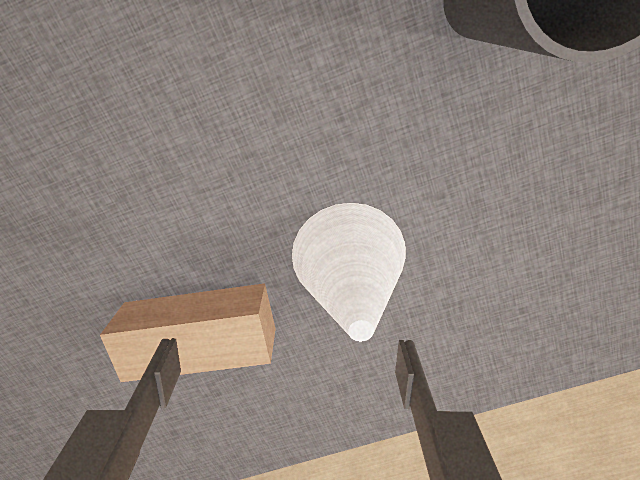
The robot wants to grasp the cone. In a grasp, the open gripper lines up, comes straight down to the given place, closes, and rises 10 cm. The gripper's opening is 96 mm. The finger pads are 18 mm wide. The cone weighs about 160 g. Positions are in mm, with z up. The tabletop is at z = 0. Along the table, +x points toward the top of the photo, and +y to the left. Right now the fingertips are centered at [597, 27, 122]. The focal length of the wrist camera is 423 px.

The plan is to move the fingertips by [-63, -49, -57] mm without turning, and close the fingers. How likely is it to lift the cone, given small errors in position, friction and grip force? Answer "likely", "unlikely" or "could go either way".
unlikely

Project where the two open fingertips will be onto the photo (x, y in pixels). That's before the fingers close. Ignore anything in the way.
[298, 374] and [451, 375]

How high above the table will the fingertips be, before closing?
66 mm
